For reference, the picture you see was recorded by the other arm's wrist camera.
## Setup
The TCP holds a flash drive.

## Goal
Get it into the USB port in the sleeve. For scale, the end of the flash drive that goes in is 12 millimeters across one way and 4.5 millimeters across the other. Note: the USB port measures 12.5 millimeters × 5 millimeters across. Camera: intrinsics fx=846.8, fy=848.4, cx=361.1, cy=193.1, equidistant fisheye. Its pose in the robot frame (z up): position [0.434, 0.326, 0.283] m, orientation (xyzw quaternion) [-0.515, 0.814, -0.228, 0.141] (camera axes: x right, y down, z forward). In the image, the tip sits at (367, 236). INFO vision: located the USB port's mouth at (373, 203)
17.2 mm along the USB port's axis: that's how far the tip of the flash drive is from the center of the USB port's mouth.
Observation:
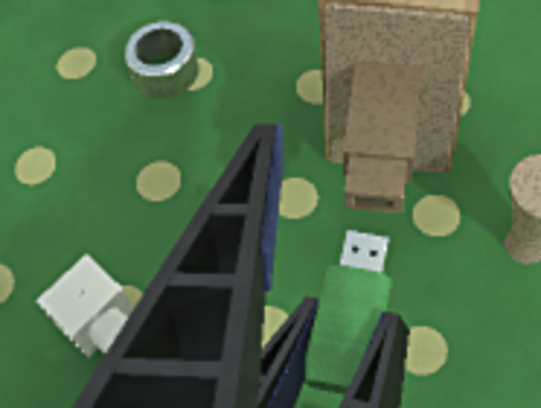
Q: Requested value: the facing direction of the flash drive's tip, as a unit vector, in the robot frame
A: [0.80, -0.60, 0.04]
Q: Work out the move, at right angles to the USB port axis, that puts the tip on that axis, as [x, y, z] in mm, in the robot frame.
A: [-0.1, -0.1, -10.1]
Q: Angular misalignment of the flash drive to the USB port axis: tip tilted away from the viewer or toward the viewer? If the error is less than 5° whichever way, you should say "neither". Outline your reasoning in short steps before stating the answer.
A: Tip at (367, 236)
30 mm back along its center line: (346, 334)
If it were straight, that would be at (356, 333)
The difference has a component of 1.7 px away from the viewer
At about 1.34 px/mm, that's 1.7 / 1.34 = 1.3 mm
Its tail end leans asin(1.3 / 30) = 2° that way, so its tip points toward the viewer
Answer: neither
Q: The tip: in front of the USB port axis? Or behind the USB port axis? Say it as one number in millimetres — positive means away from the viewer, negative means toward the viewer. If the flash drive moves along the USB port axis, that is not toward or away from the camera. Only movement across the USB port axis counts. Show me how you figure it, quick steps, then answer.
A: Tip at (367, 236), USB port at (373, 203)
Gap along the axis ≈ 17.2 mm
Pushed straight in, it lands at (373, 185)
Its miss has a component of 17.1 px toward the viewer
Scale that way ≈ 1.7 px/mm
Offset = 17.1 / 1.7 = 10.1 mm
Answer: -10.1
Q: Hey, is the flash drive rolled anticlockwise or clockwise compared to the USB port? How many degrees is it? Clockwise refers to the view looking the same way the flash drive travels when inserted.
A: Hard to tell from this view: probably between 9° clockwise and 23° anticlockwise. I'd look again from closer, or from another side.
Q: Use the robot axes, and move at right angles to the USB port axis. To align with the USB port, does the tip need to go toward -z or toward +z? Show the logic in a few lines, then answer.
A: Move to the right ≈ 0.6 mm, along [-0.52, -0.85, -0.04]
Move away from the viewer ≈ 10.0 mm, along [0.02, 0.04, -1.00]
z: 0.6 × -0.04 + 10.0 × -1.0 = -10.0 mm
Answer: -z
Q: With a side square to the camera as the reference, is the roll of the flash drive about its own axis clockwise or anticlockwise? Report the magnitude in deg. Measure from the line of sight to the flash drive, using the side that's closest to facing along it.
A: Hard to tell from this view: probably between 12° clockwise and 21° anticlockwise. I'd look again from closer, or from another side.
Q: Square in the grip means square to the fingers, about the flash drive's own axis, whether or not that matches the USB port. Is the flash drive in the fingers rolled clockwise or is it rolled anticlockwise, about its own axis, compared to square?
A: clockwise
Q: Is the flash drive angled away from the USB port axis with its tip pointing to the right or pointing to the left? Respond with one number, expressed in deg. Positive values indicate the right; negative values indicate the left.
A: 5
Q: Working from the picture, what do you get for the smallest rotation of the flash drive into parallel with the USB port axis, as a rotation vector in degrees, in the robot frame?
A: [1, 2, 5]
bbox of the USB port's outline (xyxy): [353, 197, 394, 209]
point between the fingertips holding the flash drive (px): (357, 313)
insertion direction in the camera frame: [0.11, -0.85, 0.51]
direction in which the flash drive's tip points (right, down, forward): [0.20, -0.86, 0.47]
